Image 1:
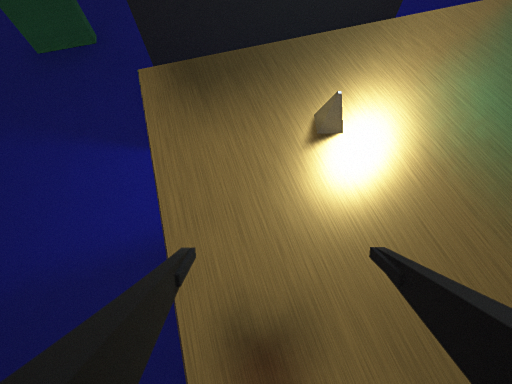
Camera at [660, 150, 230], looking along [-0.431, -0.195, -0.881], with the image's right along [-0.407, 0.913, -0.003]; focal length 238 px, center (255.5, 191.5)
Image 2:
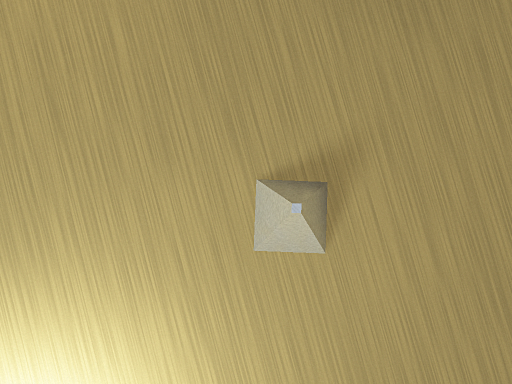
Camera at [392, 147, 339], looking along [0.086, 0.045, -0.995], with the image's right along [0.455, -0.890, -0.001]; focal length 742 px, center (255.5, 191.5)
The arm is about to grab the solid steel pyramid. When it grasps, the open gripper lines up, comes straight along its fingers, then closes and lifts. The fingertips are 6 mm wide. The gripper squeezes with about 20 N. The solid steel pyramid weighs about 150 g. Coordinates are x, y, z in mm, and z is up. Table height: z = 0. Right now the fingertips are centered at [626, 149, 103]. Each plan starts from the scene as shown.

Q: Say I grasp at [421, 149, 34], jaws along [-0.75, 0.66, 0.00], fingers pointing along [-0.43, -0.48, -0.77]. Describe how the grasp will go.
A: It slips out as the fingers close.

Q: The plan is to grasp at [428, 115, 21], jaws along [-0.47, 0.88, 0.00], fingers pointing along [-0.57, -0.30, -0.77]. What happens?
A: It's held firmly, and lifts cleanly.

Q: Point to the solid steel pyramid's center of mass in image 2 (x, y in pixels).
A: [292, 214]
